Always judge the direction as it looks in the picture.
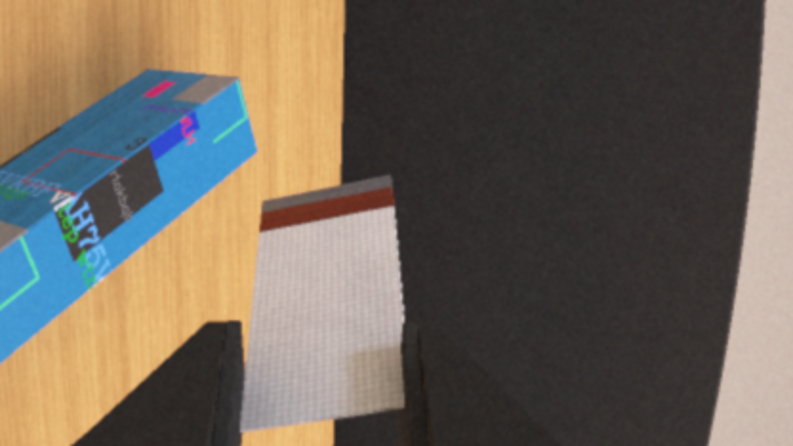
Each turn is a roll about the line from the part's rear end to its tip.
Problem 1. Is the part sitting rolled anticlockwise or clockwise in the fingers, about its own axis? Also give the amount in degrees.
anticlockwise, 15 deg

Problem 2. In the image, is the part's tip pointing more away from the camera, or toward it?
away

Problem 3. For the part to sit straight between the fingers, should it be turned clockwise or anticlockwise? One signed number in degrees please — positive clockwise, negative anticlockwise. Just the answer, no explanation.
+15
